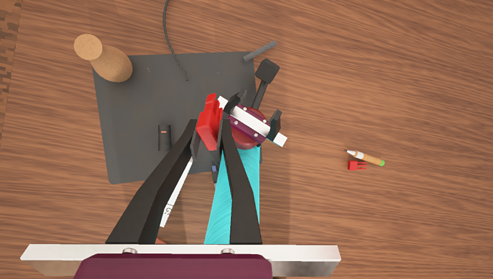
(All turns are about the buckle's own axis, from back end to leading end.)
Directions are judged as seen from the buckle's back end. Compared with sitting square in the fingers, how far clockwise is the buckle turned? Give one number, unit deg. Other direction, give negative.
-19
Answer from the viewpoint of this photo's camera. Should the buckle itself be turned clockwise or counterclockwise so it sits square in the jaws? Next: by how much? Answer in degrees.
Clockwise, 19°
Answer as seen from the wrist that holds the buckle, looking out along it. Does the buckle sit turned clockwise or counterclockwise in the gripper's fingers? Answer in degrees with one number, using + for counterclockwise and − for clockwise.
19
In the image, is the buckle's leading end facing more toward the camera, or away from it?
Away
